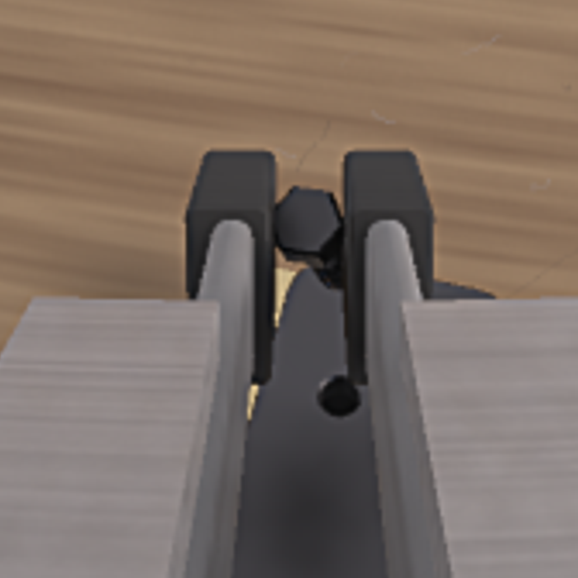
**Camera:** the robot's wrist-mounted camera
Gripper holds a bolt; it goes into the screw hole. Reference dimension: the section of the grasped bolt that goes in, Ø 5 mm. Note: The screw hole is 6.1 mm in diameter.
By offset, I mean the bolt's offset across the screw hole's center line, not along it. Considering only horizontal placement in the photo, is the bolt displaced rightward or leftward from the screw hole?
It's displaced leftward.
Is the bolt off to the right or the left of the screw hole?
It's off to the left.
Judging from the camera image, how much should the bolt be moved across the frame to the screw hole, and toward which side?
1.4 mm toward the right
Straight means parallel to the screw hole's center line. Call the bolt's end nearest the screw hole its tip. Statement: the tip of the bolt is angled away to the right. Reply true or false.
true
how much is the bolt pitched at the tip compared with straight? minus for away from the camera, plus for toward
-12°
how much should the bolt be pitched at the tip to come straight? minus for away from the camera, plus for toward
+12°
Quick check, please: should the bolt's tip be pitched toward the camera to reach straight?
Yes
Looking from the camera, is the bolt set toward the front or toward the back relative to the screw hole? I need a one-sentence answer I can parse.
It is set toward the back.
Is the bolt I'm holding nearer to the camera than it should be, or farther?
It's farther than it should be.
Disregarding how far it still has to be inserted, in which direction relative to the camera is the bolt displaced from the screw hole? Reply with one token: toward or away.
away
